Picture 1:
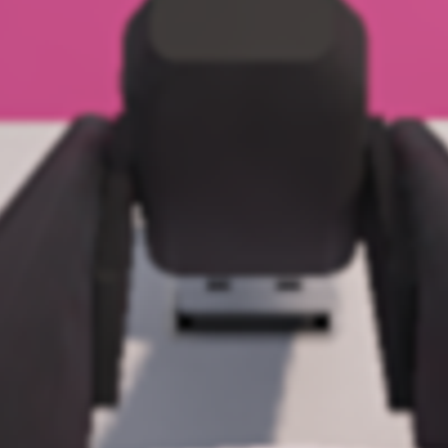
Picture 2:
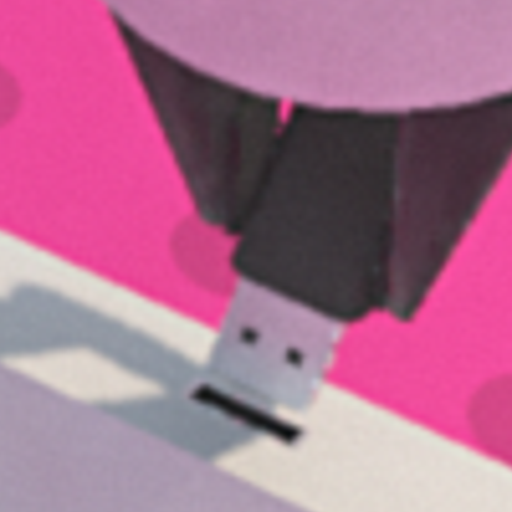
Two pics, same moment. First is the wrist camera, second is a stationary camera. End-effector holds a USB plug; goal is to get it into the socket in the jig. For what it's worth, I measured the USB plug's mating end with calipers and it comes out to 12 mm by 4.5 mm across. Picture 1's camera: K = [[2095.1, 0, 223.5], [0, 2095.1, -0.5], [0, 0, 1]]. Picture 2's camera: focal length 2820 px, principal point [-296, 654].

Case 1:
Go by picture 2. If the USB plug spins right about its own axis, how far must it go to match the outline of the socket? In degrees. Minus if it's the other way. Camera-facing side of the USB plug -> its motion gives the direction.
0
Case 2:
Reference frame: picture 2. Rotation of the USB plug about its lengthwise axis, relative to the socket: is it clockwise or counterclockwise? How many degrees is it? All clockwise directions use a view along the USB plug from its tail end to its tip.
0 degrees
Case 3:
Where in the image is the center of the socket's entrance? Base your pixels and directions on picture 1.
[253, 304]
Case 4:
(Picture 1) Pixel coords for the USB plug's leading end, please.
[254, 285]
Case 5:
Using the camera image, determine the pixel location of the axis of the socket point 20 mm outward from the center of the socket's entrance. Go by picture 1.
[246, 202]
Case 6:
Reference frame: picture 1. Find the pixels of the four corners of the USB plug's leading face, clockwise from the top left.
[178, 258], [331, 258], [332, 312], [177, 312]
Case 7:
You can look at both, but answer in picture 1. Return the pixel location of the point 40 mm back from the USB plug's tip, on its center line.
[243, 43]
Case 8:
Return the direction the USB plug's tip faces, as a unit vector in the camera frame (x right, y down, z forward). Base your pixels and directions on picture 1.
[0.03, 0.49, 0.87]
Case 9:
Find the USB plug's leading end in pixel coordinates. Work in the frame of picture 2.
[259, 385]
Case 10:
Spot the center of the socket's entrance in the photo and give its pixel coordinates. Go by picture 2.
[246, 414]
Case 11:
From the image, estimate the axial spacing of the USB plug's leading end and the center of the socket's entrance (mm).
3.7 mm
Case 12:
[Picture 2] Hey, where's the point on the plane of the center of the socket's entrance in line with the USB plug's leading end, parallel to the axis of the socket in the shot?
[248, 414]
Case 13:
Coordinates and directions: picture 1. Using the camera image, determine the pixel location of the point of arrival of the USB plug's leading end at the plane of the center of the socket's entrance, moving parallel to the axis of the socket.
[255, 302]
